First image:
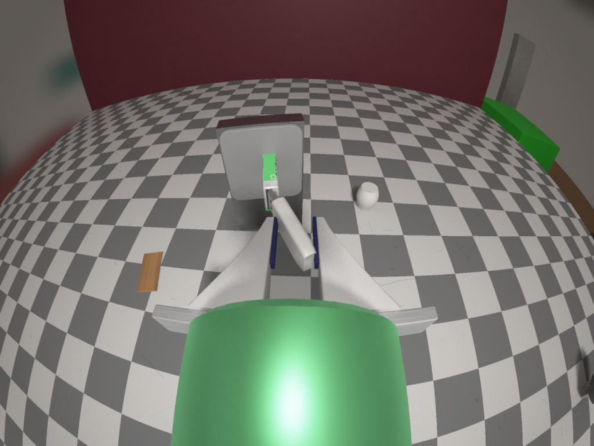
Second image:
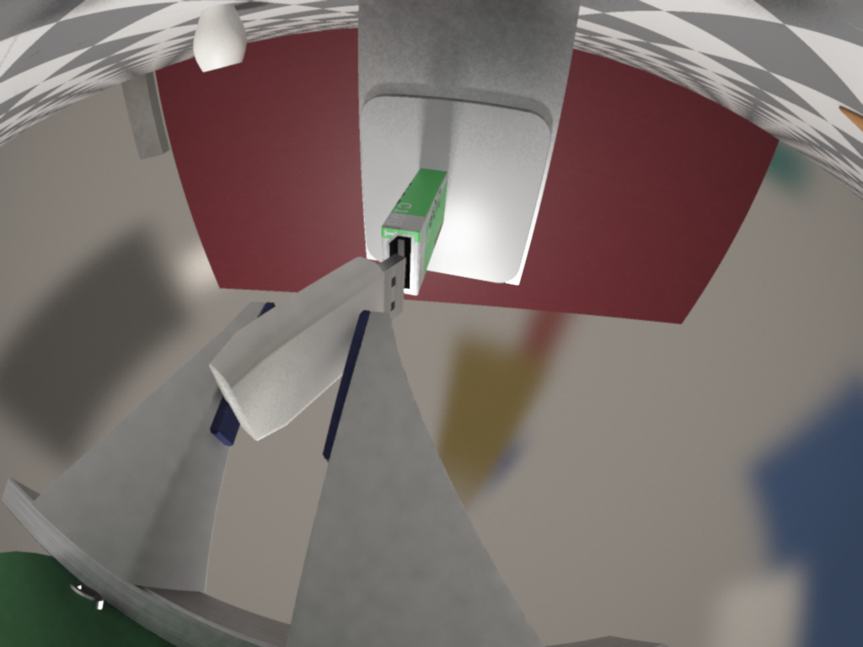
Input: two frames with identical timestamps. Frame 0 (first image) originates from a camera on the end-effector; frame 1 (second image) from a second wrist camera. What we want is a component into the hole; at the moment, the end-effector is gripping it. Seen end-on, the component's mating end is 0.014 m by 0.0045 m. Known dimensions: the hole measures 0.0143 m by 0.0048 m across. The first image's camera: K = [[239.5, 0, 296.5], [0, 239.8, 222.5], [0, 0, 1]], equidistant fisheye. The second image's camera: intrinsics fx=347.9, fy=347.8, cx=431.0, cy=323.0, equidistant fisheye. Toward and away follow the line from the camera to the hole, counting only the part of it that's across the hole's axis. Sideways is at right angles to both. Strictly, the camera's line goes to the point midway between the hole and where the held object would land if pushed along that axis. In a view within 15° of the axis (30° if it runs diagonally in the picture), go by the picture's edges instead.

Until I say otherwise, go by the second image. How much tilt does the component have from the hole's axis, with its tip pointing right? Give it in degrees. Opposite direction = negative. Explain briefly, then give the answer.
Tip at (396, 281)
30 mm back along its center line: (292, 359)
If it were straight, that would be at (348, 396)
The difference has a component of 66.2 px left
At about 5.95 px/mm, that's 66.2 / 5.95 = 11.1 mm
Its back end leans asin(11.1 / 30) = 22° that way, so its tip points right
Answer: 22

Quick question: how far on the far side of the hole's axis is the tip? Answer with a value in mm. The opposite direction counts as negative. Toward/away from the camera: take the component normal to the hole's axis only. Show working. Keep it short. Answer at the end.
The second image: tip at (396, 281), hole at (400, 263)
The first image: tip at (271, 197), hole at (271, 199)
Let g be the gap along the axis, d the offset away from the second image's camera, and s the offset to the right in the second image
s ≈ 1.0 mm
In the second image it looks 4.0 mm out along the axis: 0.64 g + 0.77 d - 0.01 s = 4.0
In the first image it looks -0.8 mm out along the axis: 0.68 g - 0.7 d - 0.22 s = -0.8
Solving: g = 2.4 mm, d = 3.2 mm
Answer: 3.2

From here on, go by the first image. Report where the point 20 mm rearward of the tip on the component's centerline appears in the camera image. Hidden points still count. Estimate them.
(287, 225)

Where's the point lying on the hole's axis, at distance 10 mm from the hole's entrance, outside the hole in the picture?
(272, 212)

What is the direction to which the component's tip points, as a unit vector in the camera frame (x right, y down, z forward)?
[-0.46, -0.74, 0.49]

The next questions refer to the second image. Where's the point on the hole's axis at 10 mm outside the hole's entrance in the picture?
(386, 292)

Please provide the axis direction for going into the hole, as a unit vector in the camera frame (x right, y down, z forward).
[0.20, -0.70, 0.68]

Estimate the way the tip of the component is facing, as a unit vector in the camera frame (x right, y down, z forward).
[0.52, -0.51, 0.69]

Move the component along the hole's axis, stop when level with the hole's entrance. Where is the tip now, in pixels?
(399, 275)

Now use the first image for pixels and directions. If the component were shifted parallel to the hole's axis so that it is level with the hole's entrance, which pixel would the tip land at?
(271, 195)
